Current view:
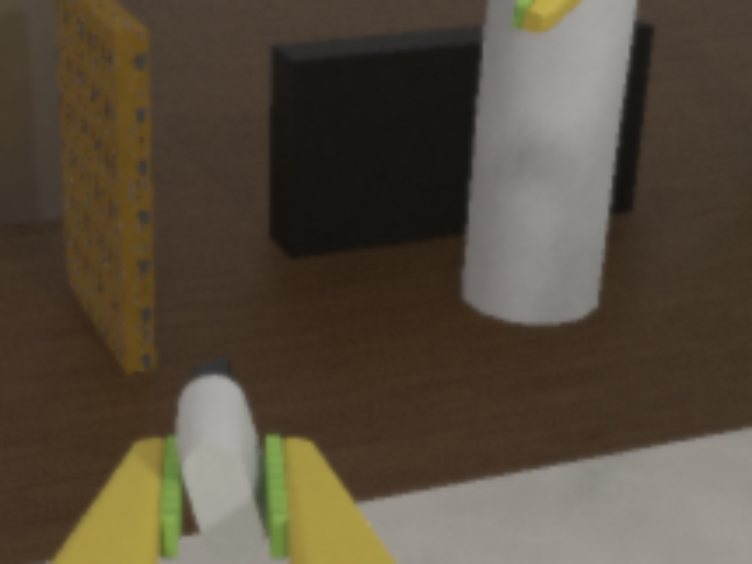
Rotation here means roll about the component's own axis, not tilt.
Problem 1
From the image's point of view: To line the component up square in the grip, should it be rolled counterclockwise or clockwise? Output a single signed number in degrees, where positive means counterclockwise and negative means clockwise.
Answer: -16.2

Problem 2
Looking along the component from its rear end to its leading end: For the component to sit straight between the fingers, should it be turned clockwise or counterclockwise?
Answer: Clockwise

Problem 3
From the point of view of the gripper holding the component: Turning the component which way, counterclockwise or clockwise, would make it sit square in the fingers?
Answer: Clockwise

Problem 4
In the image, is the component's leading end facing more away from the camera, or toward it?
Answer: Away

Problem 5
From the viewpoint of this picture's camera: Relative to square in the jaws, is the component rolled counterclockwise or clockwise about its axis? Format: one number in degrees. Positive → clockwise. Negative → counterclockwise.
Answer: -16.2
